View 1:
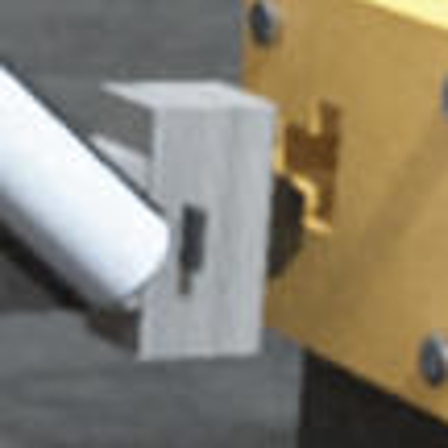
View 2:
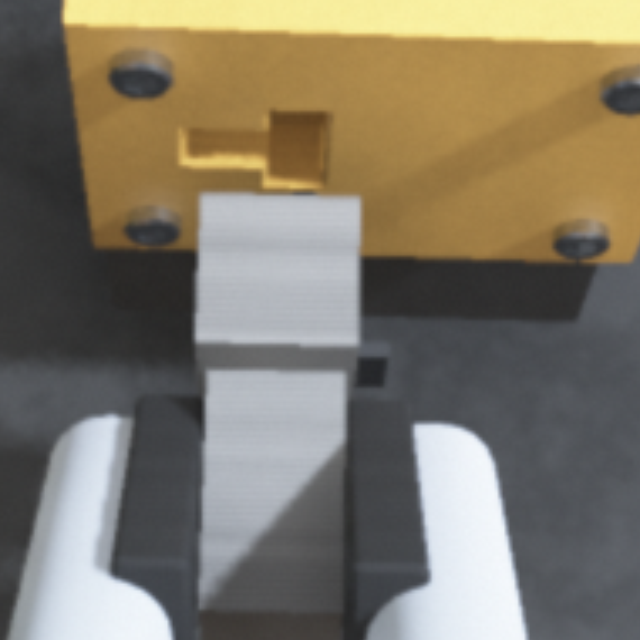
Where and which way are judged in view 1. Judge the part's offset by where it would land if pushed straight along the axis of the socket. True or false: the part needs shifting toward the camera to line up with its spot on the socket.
False

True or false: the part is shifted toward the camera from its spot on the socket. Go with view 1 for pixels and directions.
True

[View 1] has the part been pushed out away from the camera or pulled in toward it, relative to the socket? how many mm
pulled in toward the camera, 1.0 mm

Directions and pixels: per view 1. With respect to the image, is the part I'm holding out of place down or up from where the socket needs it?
down

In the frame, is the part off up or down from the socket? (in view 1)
down
